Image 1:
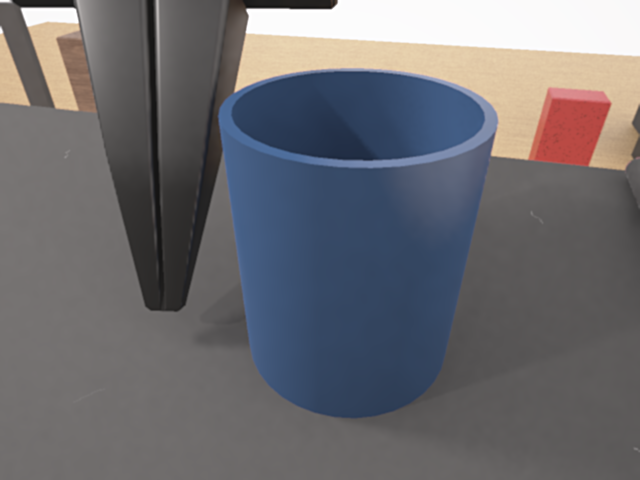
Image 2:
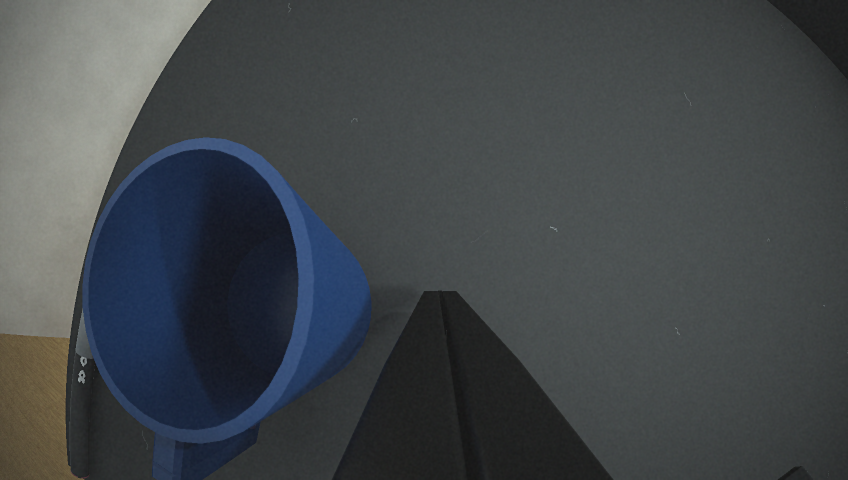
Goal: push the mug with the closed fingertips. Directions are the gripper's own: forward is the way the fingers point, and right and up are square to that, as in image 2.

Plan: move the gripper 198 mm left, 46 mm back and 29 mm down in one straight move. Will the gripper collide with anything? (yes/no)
yes

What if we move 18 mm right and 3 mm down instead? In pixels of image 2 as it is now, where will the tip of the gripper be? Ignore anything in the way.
(480, 300)

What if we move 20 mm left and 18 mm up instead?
(394, 257)

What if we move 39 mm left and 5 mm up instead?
(349, 284)

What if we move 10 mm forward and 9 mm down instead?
(438, 301)

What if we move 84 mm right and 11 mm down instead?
(604, 309)
